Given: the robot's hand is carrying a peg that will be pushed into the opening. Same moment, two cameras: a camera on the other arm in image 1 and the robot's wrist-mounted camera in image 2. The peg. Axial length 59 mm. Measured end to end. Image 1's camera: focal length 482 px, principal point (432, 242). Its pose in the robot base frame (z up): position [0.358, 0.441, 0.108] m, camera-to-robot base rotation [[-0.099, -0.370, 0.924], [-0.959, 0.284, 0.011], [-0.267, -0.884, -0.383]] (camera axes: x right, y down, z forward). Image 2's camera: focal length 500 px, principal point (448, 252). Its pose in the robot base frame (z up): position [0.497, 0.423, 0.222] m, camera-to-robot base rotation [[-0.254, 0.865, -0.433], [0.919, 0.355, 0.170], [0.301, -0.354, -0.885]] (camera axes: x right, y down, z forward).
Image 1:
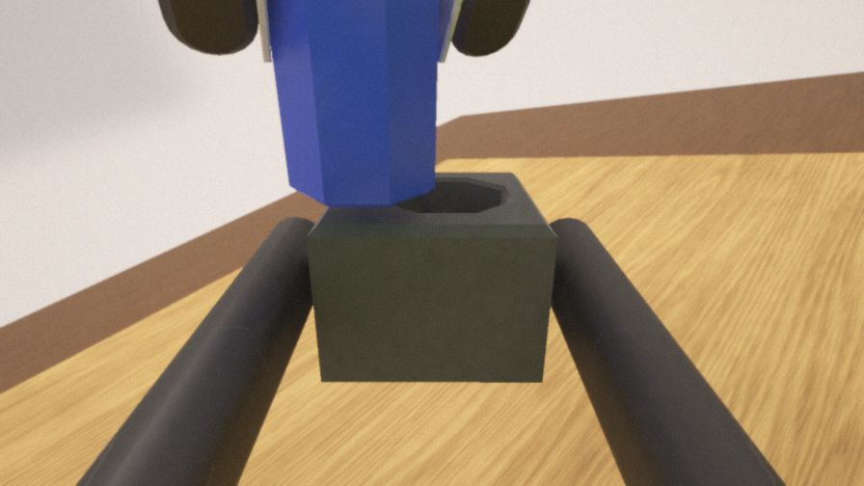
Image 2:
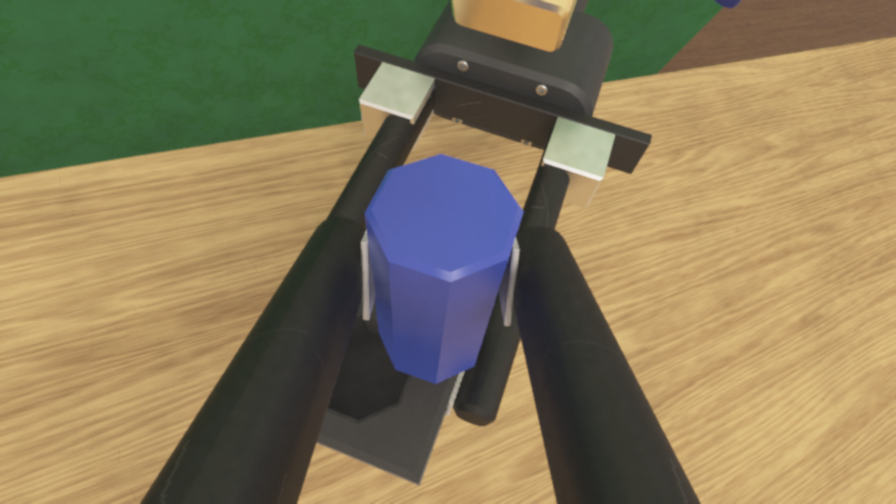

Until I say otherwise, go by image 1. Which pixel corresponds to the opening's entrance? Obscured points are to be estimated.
(445, 193)

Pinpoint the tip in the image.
(365, 181)

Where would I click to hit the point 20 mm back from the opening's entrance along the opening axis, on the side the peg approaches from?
(446, 107)

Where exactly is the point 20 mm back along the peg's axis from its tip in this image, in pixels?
(360, 81)

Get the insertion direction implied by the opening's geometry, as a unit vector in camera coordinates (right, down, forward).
[0.00, 0.93, 0.37]

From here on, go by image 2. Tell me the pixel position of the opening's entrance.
(360, 364)

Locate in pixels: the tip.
(432, 333)

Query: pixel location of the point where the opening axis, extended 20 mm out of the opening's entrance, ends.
(351, 346)

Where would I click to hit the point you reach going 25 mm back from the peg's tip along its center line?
(437, 292)

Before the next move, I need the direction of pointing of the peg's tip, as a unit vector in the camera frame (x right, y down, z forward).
[-0.07, 0.54, 0.84]

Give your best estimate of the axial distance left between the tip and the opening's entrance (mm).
6.6

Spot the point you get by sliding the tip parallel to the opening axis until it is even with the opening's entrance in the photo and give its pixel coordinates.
(432, 339)

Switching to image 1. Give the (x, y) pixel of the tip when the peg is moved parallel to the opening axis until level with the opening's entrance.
(367, 211)

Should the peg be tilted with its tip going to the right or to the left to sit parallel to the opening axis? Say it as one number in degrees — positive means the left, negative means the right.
-1

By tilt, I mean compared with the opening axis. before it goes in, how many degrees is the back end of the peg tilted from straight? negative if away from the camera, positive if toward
+7°

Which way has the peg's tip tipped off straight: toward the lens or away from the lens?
Away from the lens, by 7°.

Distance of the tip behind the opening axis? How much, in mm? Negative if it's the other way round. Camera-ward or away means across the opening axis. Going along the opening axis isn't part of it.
-13.7

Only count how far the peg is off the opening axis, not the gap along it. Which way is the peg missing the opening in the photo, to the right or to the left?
It's missing it to the left.
